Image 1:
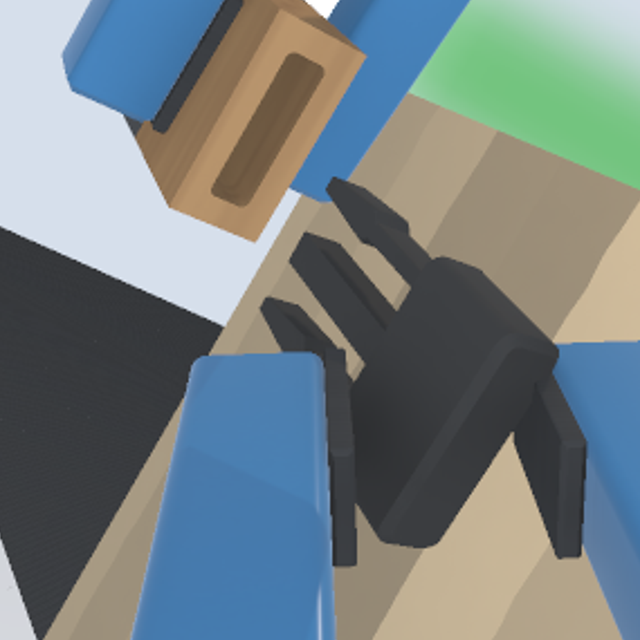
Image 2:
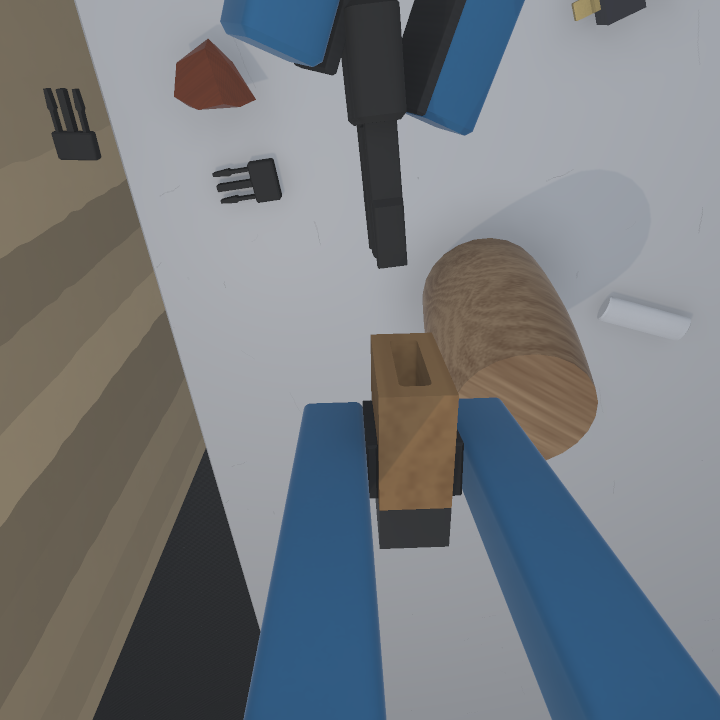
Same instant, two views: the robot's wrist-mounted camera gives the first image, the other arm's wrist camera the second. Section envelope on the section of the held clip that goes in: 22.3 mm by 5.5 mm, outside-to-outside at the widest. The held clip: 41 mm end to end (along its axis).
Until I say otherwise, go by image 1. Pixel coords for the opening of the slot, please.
[267, 131]
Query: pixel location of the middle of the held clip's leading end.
[312, 250]
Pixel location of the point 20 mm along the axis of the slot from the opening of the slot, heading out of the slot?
[312, 191]
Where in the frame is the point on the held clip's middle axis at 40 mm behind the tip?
[464, 442]
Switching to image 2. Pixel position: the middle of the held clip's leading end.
[386, 255]
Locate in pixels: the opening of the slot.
[408, 360]
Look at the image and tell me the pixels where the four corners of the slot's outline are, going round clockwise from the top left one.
[389, 340], [416, 339], [432, 385], [399, 386]
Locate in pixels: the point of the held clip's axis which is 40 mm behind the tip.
[365, 24]
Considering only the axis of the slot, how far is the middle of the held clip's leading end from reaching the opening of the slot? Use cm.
2.1 cm
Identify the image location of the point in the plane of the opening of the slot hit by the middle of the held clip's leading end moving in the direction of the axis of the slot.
[386, 348]
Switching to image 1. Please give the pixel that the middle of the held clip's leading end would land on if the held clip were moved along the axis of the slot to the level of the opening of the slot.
[267, 184]
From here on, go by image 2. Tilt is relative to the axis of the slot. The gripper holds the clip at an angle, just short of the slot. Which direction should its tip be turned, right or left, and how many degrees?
Left, 5.1 degrees
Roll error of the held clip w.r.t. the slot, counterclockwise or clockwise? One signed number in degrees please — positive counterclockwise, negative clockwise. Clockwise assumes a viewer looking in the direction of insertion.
2.4
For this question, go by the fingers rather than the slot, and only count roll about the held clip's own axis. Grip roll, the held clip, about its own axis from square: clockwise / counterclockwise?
Clockwise
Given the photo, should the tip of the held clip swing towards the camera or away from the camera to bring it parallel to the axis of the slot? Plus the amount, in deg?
Towards, 0.5°
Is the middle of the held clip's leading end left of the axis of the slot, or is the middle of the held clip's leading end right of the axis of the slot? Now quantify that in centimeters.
Left, 0.5 cm
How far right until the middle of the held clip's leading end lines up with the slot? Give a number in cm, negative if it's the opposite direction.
0.5
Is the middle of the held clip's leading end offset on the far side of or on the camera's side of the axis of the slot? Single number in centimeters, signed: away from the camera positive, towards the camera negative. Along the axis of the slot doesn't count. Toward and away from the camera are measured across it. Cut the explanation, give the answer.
0.6
